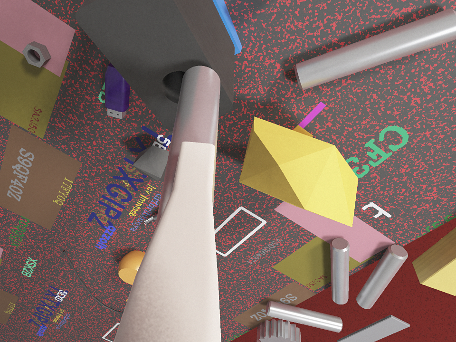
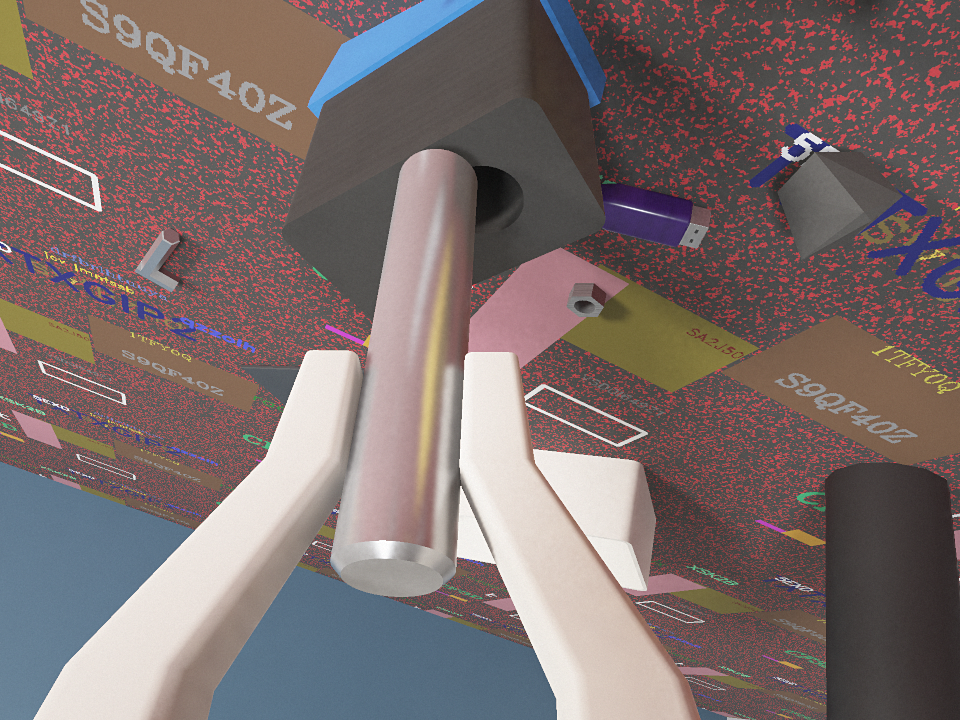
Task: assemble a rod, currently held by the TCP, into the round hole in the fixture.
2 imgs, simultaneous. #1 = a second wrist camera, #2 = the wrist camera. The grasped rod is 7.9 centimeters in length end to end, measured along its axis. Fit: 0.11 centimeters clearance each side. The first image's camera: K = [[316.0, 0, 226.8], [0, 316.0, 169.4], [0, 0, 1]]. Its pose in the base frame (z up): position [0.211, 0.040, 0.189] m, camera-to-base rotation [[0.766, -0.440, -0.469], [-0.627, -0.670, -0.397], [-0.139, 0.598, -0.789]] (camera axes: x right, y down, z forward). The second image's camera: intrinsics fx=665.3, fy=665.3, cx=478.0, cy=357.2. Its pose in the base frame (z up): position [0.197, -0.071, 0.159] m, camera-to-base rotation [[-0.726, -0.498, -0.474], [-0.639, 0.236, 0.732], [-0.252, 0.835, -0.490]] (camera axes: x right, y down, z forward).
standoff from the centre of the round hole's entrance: 4.1 mm
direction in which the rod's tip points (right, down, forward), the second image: [0.03, -0.78, 0.63]
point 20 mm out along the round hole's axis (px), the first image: (175, 120)
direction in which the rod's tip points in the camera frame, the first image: [0.02, -0.78, 0.63]
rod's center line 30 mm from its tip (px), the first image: (195, 132)
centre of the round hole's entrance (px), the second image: (482, 201)
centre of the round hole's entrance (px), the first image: (181, 88)
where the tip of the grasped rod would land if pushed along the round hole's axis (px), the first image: (202, 74)
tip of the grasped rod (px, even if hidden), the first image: (201, 80)
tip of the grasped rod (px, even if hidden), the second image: (438, 178)
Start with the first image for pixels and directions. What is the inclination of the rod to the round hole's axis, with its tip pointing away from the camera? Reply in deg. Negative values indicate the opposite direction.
0
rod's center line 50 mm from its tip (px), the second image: (414, 385)
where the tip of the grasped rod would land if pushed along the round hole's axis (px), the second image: (440, 166)
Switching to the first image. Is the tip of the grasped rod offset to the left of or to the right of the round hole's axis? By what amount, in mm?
right, 7.6 mm
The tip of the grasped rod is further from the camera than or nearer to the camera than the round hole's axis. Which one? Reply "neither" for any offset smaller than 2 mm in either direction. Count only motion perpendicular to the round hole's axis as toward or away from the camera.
nearer
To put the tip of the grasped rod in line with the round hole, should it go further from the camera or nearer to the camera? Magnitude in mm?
further, 9.2 mm
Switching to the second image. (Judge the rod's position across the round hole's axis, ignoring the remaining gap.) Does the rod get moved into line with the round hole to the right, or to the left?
right
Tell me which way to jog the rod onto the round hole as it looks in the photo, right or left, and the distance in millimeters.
Right, 9.0 millimeters
